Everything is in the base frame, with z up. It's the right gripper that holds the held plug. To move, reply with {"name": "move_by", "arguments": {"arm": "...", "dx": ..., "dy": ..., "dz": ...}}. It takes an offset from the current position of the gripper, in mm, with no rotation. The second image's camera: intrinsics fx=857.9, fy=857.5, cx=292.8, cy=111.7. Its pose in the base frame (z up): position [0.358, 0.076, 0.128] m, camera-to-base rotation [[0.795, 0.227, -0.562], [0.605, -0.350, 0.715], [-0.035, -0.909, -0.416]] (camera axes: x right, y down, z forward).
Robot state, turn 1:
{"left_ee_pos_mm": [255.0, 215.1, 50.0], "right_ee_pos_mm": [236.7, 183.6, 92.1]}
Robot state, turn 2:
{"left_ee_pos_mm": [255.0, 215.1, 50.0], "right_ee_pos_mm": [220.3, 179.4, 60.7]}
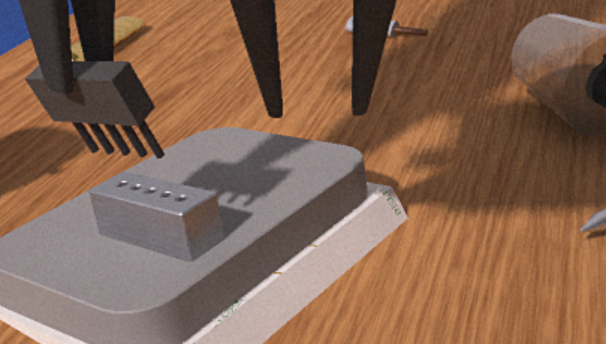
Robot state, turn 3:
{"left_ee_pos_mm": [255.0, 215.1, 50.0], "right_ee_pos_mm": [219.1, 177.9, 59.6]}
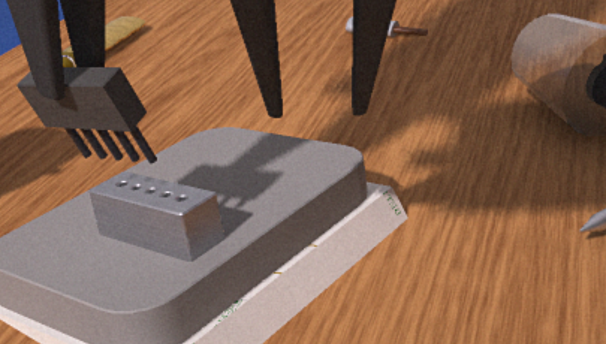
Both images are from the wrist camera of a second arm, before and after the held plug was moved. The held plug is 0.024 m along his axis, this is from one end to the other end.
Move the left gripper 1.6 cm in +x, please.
{"name": "move_by", "arguments": {"arm": "left", "dx": 16.0, "dy": 0.0, "dz": 0.0}}
